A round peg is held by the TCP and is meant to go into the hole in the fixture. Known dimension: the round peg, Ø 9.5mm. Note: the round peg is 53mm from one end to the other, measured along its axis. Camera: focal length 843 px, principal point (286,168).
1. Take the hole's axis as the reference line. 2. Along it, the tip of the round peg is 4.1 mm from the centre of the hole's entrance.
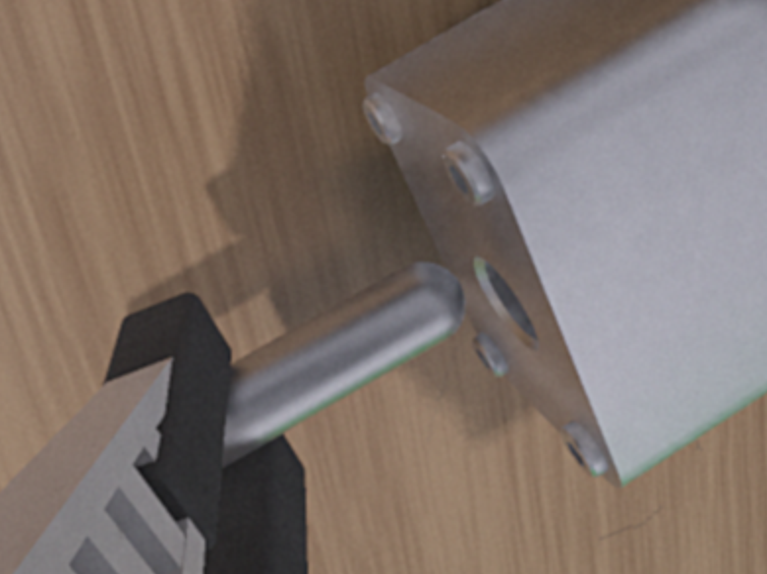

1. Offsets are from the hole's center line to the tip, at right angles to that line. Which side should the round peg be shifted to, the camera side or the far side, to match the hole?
The far side, 3.3 mm.
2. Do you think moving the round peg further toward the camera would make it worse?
Yes
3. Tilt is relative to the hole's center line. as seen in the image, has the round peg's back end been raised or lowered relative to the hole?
it's been raised.
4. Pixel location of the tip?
(458,283)
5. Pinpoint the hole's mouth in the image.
(505,303)
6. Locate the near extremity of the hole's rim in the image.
(515,298)
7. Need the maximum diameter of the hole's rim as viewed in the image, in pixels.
95 px
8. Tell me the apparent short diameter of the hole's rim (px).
21 px
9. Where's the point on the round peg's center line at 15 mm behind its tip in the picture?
(344,348)
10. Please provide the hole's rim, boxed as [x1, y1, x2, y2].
[478, 263, 533, 343]
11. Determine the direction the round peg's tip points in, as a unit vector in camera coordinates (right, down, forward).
[0.88, -0.47, 0.09]
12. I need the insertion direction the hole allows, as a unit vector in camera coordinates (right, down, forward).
[0.86, -0.50, 0.10]
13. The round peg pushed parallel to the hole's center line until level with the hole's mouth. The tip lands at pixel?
(488,265)
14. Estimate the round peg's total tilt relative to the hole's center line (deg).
2°
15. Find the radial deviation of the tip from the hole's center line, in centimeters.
0.57 cm
